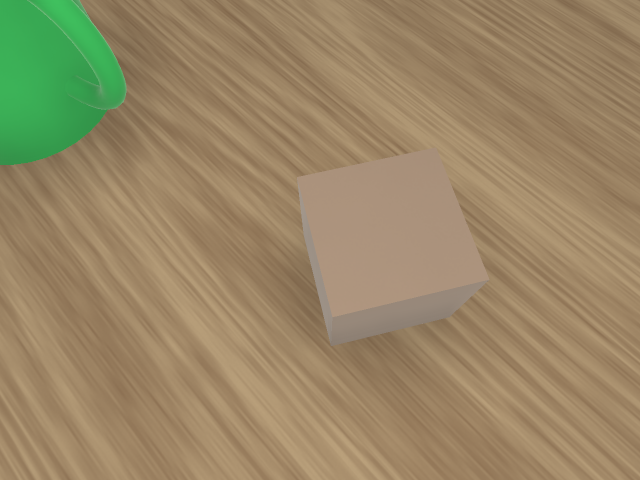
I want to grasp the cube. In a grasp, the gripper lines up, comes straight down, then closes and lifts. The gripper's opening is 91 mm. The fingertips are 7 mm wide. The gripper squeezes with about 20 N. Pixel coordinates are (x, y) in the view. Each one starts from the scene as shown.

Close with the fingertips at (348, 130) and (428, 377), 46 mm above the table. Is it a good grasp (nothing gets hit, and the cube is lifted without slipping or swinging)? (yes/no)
yes

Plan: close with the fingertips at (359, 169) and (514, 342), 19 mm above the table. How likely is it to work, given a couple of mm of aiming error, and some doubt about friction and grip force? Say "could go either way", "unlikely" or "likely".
unlikely

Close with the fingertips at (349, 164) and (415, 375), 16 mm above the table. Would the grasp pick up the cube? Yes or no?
Yes

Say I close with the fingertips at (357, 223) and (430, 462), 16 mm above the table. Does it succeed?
No.

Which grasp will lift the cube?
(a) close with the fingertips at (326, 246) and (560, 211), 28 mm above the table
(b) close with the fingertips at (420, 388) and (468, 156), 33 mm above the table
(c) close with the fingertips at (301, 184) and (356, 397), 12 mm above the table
(c)

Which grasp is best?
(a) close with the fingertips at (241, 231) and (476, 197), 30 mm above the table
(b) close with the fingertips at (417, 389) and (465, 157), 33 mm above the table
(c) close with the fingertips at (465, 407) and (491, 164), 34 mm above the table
(a)
